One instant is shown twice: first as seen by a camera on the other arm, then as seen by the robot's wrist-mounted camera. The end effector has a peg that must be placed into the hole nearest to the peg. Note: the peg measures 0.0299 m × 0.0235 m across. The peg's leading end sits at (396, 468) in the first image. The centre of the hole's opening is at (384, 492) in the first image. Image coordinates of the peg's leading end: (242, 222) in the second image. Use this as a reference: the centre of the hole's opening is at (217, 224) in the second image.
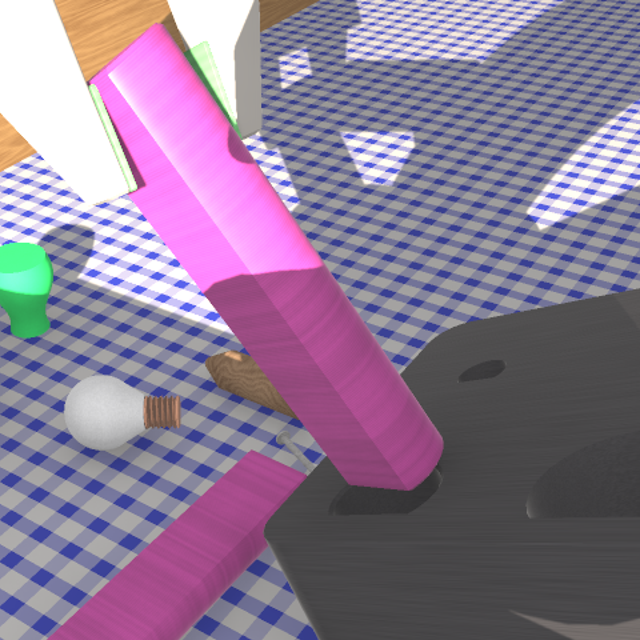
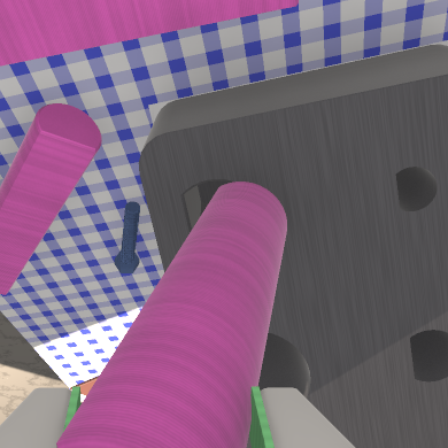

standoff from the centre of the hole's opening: 2.0 mm
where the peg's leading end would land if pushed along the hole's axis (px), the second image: (242, 220)

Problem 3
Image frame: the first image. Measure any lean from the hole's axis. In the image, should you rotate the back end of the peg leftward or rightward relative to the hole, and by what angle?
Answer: Rightward, 10.3°

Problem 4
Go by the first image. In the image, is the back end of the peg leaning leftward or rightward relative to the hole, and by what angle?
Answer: Leftward, 10.3°
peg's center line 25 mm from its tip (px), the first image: (349, 403)
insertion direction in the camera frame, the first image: [0.45, 0.80, 0.40]

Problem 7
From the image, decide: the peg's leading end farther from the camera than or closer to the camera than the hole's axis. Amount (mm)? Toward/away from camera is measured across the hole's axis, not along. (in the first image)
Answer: 6.6 mm farther

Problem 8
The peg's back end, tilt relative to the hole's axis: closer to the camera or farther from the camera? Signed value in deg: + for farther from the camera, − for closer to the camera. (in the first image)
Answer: -5.1

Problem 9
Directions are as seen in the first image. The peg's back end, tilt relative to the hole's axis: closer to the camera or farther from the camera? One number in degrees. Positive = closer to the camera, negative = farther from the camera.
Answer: +5.1
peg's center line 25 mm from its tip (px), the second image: (231, 250)

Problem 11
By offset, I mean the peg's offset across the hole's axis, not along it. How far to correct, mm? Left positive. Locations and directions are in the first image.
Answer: 5.7 mm

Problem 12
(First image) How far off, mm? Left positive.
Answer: -5.7 mm
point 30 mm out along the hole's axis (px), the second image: (219, 263)
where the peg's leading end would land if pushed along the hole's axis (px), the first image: (399, 474)

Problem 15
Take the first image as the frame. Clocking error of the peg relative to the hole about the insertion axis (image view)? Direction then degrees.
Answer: CW 13.2 deg

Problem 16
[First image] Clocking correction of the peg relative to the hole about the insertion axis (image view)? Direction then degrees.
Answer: CCW 13.2 deg
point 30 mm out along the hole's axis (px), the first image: (342, 399)

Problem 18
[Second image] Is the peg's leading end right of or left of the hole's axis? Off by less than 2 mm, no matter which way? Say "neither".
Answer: right

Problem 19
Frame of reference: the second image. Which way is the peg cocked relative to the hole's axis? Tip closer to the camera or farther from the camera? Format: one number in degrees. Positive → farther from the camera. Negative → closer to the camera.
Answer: +3.5
